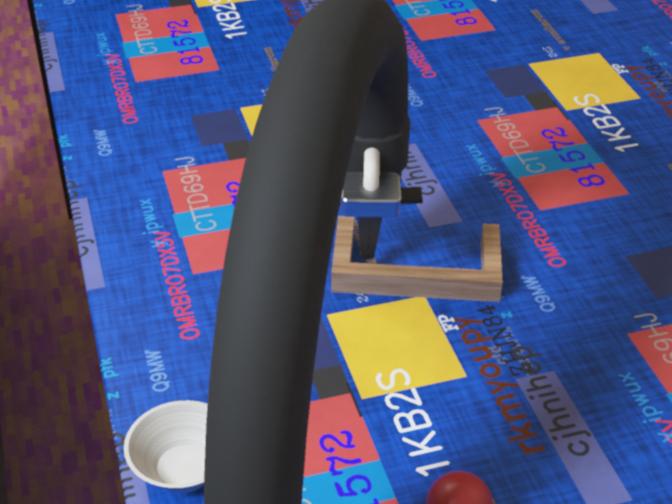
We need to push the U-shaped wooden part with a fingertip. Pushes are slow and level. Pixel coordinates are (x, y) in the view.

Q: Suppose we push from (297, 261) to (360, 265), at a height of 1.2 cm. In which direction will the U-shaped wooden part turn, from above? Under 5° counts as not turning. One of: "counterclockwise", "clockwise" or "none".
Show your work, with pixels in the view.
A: In the view, it goes mostly right.
The center of mass is at (416, 267).
The push's line passes through the center of mass.
Pushing right, through the center of mass, slides it with almost no turn.
Answer: none
